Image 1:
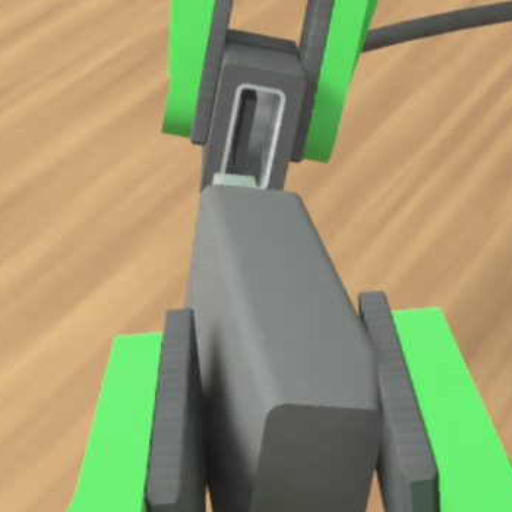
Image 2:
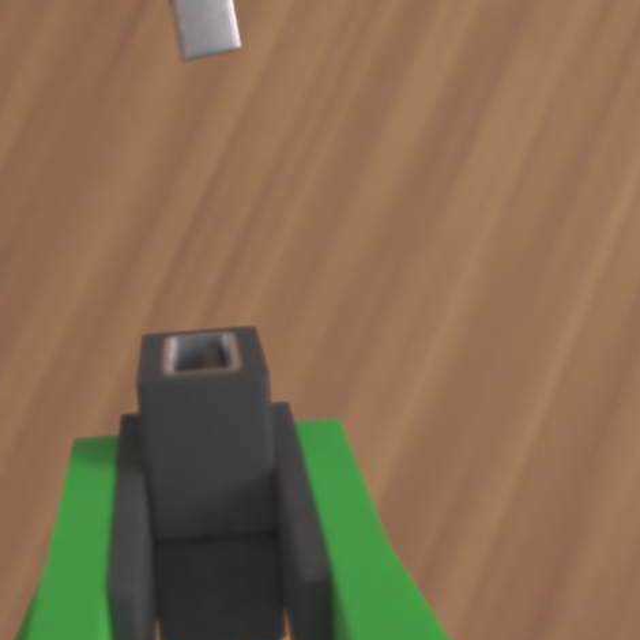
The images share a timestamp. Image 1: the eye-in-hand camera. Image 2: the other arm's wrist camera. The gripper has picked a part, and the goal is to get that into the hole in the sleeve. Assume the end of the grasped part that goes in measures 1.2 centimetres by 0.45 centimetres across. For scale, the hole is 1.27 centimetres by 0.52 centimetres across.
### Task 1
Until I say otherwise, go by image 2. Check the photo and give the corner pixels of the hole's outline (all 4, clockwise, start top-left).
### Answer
(171, 338), (227, 334), (234, 368), (170, 373)
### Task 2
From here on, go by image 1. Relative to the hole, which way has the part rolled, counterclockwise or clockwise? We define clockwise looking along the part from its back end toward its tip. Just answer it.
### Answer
Counterclockwise
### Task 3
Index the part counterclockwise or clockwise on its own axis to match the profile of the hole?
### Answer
Clockwise
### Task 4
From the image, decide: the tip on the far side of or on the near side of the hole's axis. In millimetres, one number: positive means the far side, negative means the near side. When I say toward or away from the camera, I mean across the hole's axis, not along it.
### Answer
3
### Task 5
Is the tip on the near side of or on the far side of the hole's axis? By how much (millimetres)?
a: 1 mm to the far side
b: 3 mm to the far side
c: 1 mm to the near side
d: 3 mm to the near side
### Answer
b
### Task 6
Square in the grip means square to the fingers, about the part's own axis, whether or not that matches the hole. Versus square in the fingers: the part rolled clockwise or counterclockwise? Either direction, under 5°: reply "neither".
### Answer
Clockwise
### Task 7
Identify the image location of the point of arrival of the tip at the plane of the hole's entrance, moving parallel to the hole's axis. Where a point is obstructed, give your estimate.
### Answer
(226, 159)
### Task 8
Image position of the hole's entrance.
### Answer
(252, 138)
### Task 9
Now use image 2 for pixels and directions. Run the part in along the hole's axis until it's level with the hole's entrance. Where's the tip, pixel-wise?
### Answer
(229, 341)
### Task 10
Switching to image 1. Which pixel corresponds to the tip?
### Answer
(226, 225)
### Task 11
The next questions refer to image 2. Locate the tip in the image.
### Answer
(209, 56)
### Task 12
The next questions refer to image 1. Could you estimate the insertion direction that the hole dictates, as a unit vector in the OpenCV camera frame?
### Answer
[-0.04, -0.35, 0.94]
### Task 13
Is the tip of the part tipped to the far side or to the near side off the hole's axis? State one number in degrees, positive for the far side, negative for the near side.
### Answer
-2.0
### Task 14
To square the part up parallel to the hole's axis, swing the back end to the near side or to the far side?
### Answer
Near side
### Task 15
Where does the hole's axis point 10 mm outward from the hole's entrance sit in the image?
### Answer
(253, 161)
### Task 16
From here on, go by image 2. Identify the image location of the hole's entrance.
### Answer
(200, 352)
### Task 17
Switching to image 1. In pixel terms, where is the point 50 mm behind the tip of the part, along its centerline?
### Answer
(303, 473)
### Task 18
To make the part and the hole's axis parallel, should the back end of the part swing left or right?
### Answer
Left
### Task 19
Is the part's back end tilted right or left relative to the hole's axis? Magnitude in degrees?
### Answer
Right, 6.5°
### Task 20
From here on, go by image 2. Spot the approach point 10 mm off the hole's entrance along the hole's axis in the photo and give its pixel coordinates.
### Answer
(191, 237)
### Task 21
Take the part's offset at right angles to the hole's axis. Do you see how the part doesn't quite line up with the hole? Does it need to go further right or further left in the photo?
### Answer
It needs to go further left.
